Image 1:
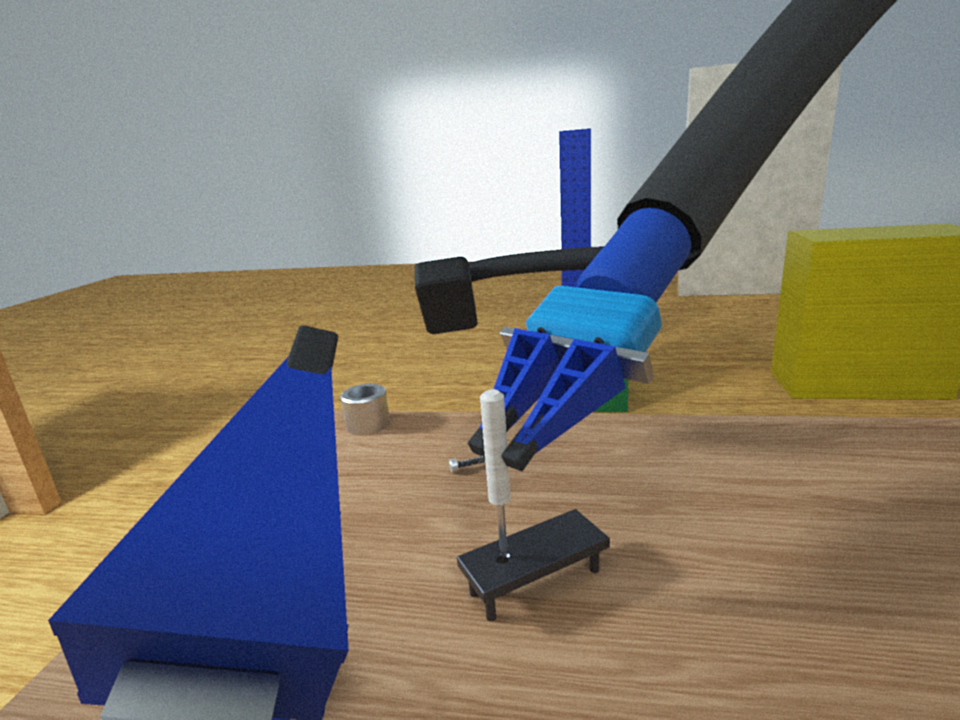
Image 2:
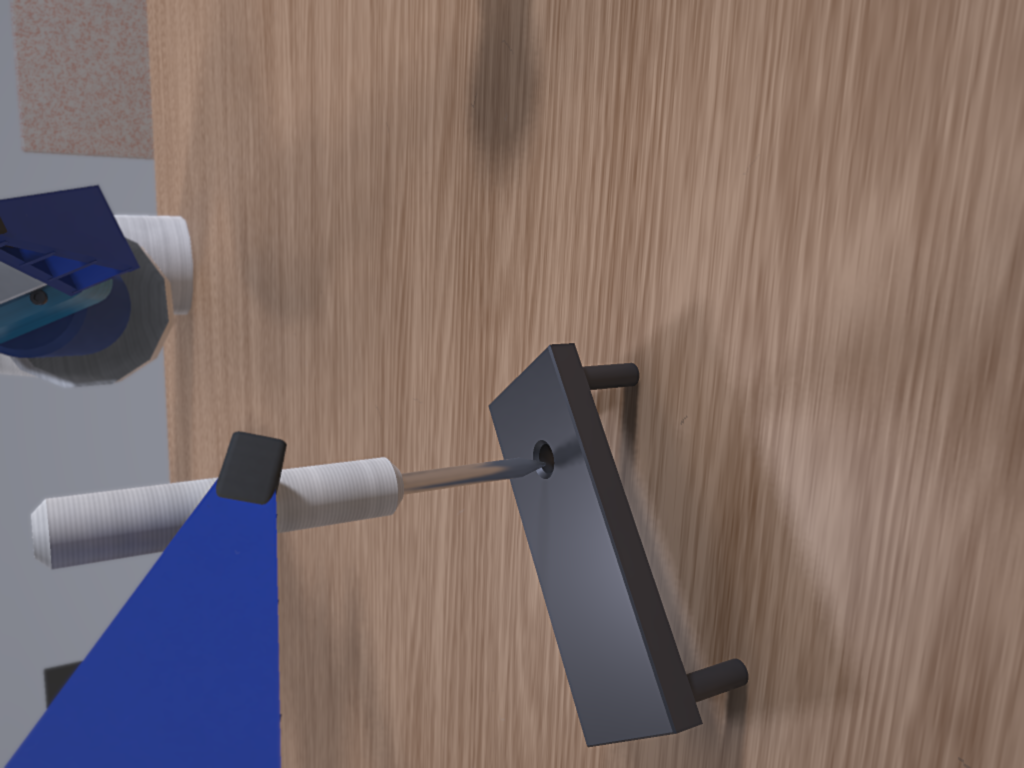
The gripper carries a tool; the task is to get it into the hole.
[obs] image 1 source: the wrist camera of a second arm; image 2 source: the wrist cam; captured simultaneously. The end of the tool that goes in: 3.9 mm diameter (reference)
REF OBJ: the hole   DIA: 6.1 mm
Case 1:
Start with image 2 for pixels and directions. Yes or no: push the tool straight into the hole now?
No. Move the tool 0.9 mm toward the top of the picture. Then push it straight in.
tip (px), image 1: (504, 556)
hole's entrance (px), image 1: (502, 558)
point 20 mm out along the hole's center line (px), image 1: (500, 524)
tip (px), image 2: (545, 463)
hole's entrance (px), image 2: (543, 459)
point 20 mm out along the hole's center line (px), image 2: (453, 472)
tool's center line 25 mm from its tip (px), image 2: (431, 480)
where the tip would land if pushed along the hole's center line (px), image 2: (545, 463)
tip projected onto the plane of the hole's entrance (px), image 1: (504, 556)

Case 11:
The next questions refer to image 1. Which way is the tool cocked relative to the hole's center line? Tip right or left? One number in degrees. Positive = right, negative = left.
0
